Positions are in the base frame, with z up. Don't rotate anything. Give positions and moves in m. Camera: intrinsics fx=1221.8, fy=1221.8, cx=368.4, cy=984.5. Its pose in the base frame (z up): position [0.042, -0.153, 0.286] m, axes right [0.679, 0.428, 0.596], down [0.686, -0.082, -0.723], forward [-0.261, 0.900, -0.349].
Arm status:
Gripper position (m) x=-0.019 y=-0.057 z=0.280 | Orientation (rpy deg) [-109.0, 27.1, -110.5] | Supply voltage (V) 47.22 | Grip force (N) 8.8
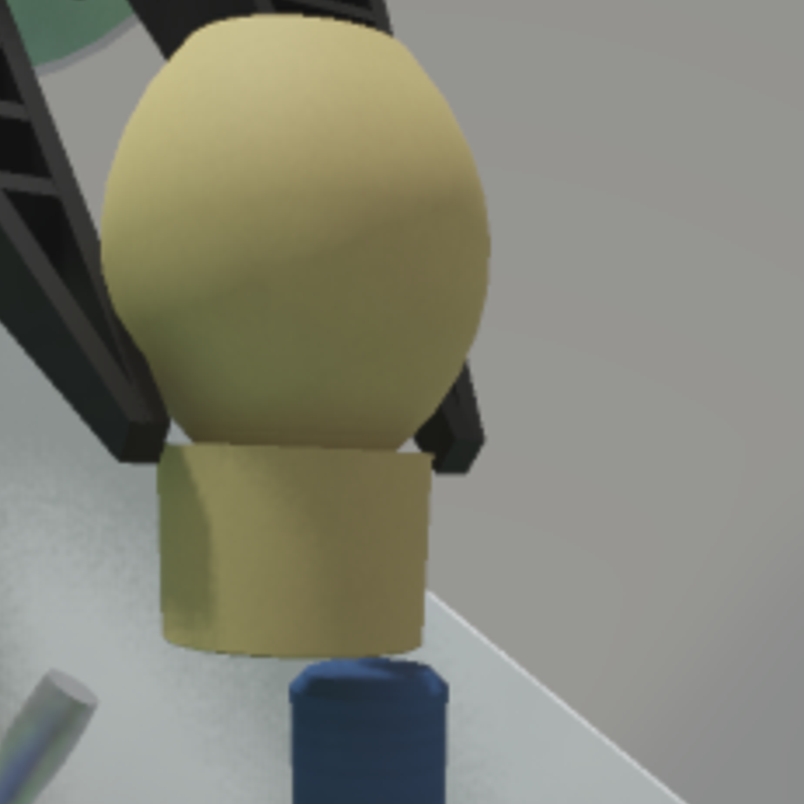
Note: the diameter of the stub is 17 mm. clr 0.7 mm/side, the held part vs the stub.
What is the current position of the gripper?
x=-0.019 y=-0.057 z=0.280
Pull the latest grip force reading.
8.8 N
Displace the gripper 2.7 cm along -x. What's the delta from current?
x=-0.027 y=0.000 z=0.000
